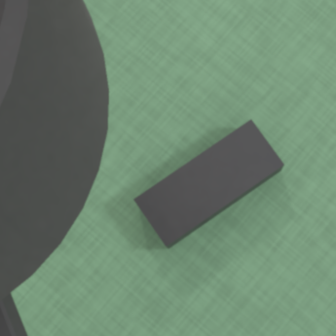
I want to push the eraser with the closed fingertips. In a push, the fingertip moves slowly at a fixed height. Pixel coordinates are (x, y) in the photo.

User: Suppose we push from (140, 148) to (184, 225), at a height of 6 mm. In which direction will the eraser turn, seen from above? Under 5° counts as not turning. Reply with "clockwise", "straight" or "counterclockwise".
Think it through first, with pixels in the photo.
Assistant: In the photo, it goes mostly down.
The center of mass is at (209, 184).
The push's line passes left of the center of mass.
Pushing down, left of the center of mass, turns it counterclockwise.
Answer: counterclockwise
